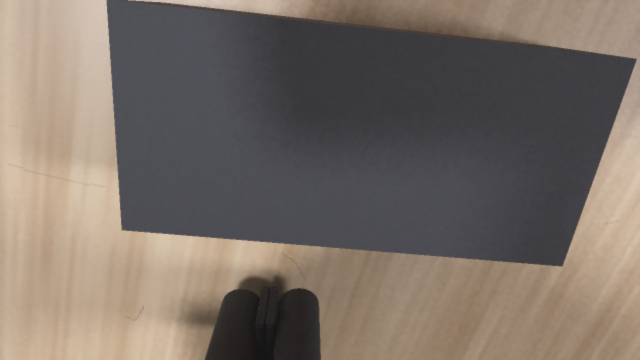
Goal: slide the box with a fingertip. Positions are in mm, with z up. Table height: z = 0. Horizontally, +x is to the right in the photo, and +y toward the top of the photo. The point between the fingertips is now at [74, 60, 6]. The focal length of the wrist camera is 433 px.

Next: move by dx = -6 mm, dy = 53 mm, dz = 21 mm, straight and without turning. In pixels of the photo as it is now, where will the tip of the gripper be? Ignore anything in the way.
[209, 129]

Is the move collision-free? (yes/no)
no

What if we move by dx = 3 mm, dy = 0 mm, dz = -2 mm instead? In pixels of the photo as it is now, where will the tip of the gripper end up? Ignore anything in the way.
[284, 311]

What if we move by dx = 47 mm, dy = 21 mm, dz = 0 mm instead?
[470, 239]
